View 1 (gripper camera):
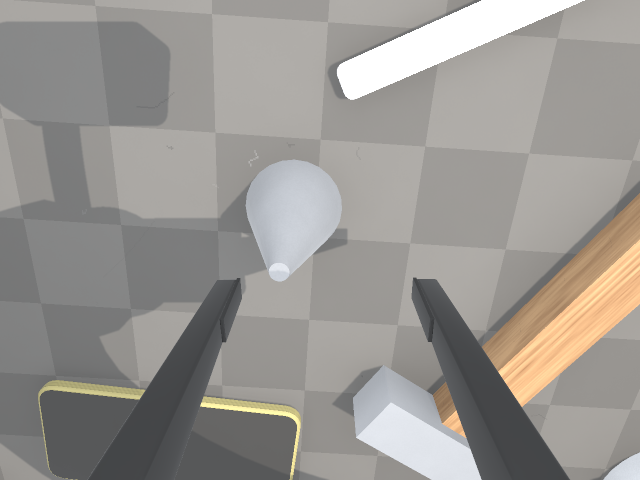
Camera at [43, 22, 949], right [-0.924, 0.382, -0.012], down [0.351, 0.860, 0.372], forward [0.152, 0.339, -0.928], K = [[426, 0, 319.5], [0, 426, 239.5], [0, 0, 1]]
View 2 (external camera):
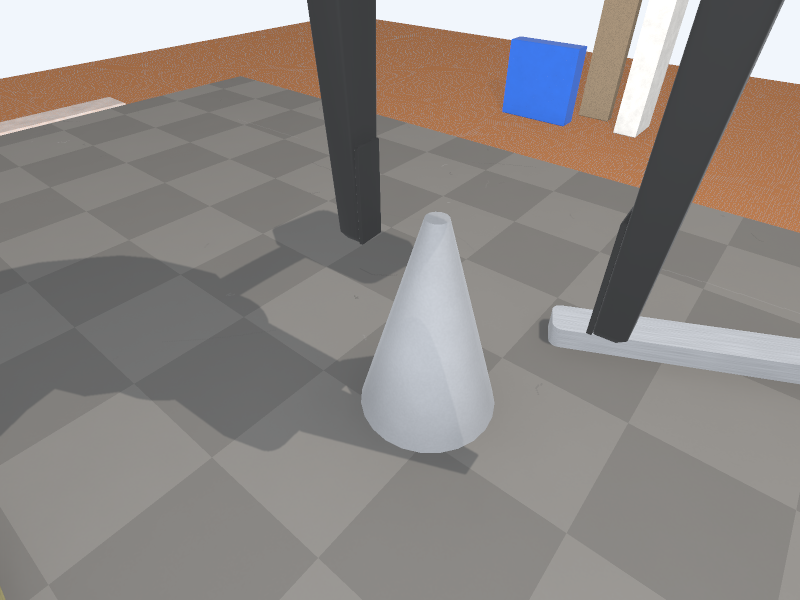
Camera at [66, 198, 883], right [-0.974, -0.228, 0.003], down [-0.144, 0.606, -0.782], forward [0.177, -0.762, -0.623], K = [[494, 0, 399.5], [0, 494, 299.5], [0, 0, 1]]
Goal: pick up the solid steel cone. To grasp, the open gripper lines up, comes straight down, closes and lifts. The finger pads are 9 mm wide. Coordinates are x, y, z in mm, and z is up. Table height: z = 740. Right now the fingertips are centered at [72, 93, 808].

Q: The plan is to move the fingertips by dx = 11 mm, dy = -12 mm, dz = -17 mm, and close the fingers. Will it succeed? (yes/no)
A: yes

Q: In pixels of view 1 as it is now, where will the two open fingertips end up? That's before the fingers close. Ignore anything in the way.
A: [210, 253] and [367, 252]
